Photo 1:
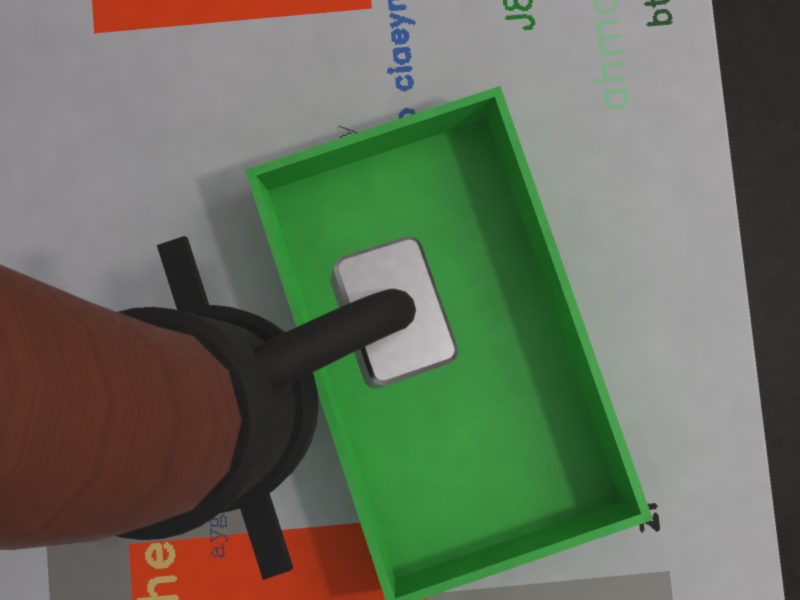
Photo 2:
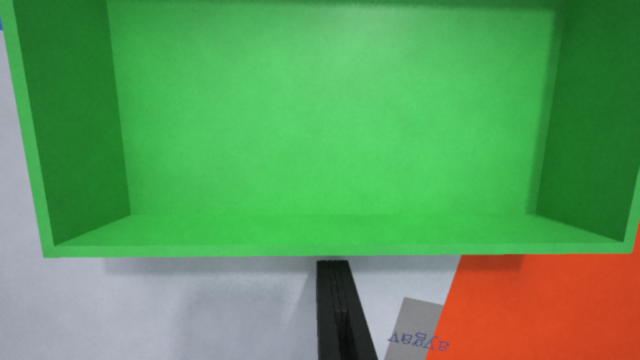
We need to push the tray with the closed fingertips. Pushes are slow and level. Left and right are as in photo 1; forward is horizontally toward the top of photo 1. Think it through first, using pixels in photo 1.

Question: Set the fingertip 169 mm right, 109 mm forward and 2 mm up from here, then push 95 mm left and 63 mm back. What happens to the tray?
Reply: Center of mass: (443, 343)
Path: (619, 167) to (422, 298)
Looking along the push, its line passes 23 mm right of the center of mass.
Pushing on the right turns it counterclockwise.
Answer: It slides, and turns counterclockwise by about 15° (seen from above).
